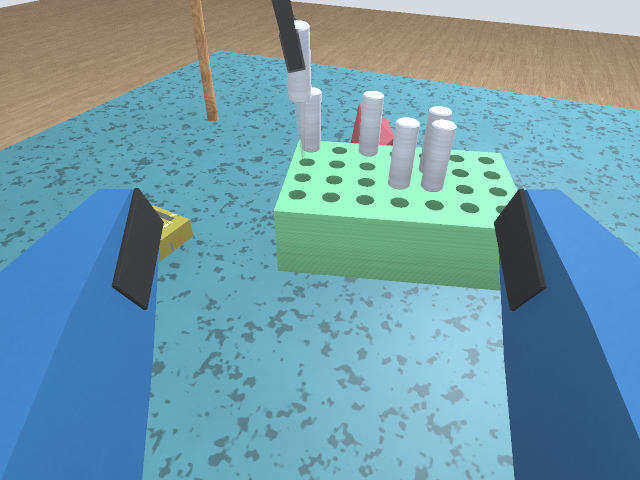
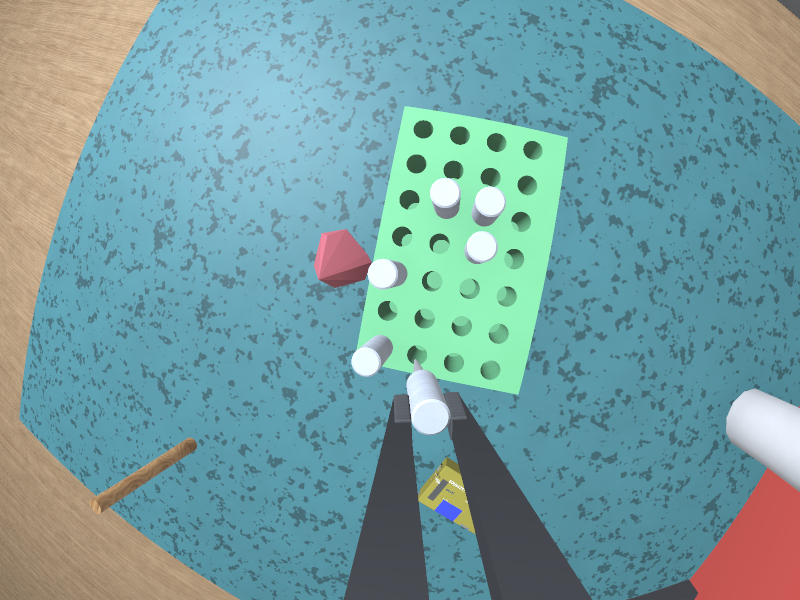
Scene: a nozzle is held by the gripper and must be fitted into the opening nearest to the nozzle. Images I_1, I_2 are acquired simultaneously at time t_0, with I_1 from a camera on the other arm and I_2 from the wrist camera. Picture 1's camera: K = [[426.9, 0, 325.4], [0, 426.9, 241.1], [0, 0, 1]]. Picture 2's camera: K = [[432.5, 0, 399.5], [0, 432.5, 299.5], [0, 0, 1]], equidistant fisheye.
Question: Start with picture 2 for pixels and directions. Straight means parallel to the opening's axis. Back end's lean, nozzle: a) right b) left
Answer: a

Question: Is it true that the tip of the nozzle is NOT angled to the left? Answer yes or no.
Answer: no

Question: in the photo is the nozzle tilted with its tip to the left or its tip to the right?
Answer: left

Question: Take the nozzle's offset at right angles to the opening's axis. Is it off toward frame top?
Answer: No

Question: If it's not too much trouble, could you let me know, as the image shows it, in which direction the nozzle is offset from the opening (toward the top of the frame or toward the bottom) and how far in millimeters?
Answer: Toward the bottom of the frame, 3 mm

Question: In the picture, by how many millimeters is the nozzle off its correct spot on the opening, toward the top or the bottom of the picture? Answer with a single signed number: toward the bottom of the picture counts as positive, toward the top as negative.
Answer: +3 mm

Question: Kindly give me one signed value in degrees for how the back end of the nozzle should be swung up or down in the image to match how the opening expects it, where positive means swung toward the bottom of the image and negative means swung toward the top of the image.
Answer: -2°

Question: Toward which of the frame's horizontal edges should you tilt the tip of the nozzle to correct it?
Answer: Toward the bottom edge

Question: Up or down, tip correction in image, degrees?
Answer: Down 2°
